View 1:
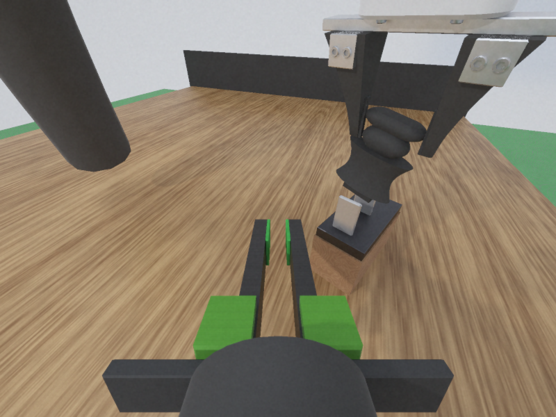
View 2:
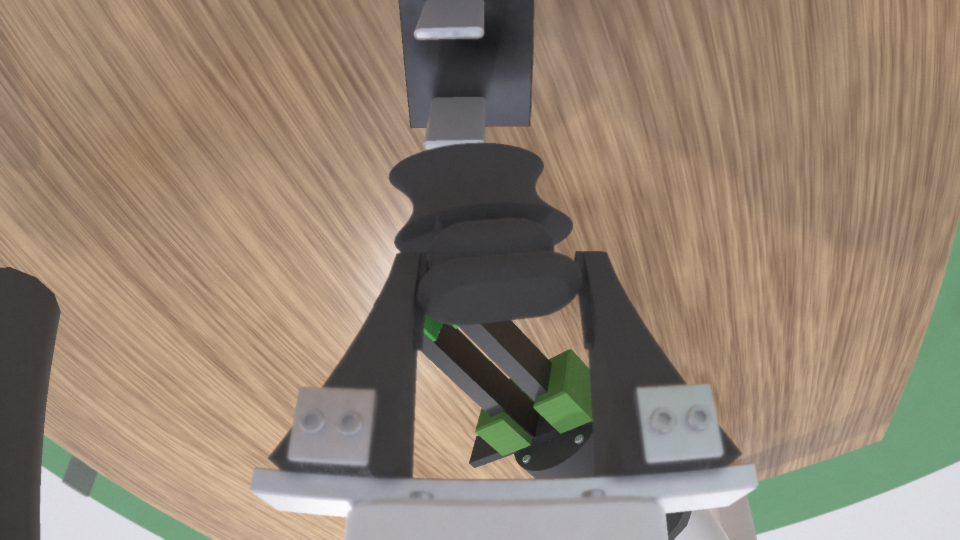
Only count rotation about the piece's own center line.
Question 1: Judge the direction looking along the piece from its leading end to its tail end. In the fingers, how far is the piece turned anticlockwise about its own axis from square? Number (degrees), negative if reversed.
3
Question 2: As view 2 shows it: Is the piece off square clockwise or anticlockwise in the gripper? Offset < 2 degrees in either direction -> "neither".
clockwise
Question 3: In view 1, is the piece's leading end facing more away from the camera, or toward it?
away
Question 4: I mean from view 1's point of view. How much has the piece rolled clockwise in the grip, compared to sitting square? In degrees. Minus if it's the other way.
3
